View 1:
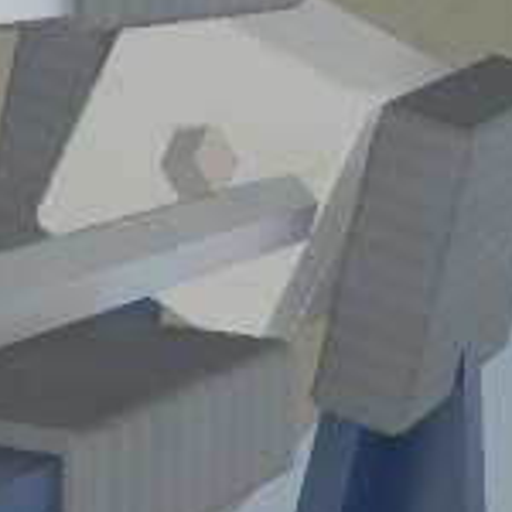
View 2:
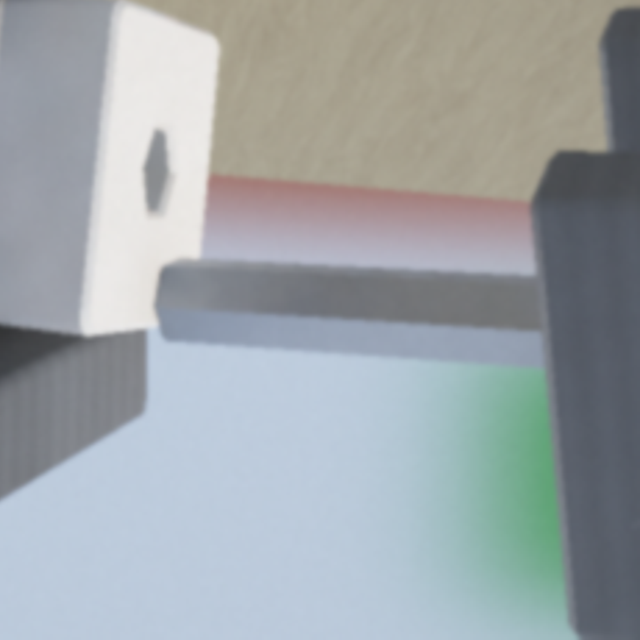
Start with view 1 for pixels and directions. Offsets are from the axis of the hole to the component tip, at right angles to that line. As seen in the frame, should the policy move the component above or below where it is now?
Above
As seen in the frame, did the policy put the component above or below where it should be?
Below
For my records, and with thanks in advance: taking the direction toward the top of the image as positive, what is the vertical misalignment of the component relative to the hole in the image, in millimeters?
-4 mm
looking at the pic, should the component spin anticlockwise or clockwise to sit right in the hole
clockwise
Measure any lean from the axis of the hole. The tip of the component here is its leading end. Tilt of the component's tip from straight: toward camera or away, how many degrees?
Toward, 5°
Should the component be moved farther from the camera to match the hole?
Yes
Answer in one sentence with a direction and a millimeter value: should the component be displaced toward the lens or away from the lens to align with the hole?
It should be displaced 6 mm away from the lens.
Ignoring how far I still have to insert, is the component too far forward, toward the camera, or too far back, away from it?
It's too far forward.
